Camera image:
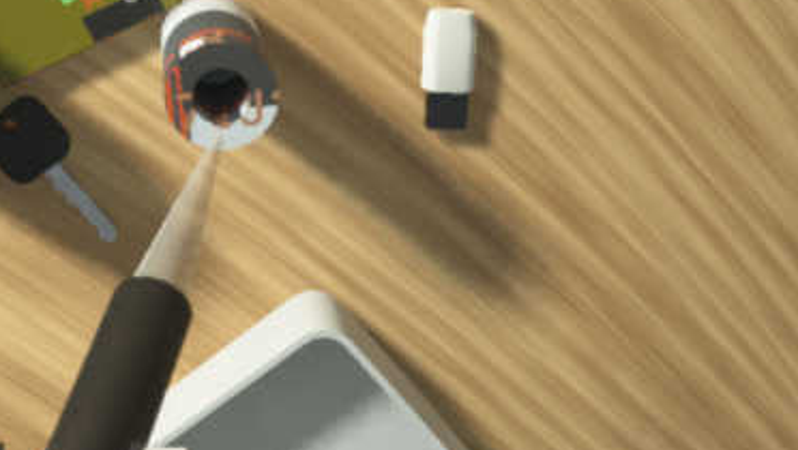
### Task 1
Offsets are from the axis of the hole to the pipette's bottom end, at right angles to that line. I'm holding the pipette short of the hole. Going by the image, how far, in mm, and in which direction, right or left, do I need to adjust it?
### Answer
2.4 mm, right
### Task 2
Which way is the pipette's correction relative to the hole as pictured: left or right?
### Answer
Right
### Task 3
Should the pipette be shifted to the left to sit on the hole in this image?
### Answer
No
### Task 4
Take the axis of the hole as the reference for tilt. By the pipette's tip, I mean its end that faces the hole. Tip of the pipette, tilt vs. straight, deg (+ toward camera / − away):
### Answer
11°
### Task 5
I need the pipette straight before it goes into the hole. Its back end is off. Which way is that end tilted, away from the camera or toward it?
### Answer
Away from the camera.
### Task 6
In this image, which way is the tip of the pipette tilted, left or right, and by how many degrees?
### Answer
Right, 17 degrees
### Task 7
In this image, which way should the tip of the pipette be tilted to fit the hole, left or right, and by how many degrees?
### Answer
Left, 17 degrees
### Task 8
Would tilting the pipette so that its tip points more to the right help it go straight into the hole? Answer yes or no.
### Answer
no
